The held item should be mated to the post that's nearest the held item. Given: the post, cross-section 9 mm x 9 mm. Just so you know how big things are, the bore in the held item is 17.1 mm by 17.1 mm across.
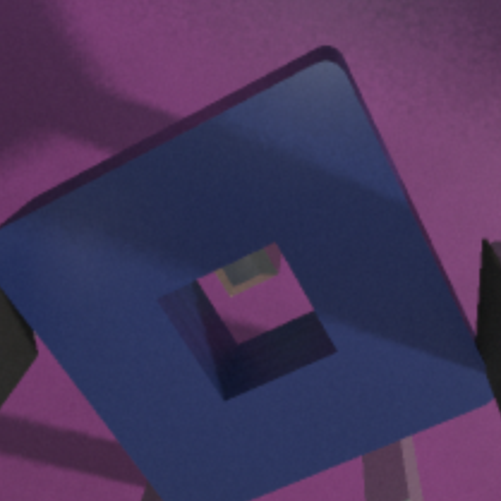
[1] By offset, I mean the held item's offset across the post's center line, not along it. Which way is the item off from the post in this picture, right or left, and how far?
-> Right, 3.3 mm

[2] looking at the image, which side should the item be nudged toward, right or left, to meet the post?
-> left

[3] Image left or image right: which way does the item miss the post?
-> Image right

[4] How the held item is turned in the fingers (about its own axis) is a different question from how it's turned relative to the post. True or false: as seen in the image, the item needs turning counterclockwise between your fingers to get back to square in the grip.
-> False

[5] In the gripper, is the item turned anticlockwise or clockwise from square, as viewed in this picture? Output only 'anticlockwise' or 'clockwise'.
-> anticlockwise

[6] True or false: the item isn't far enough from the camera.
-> True

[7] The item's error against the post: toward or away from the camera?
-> Toward
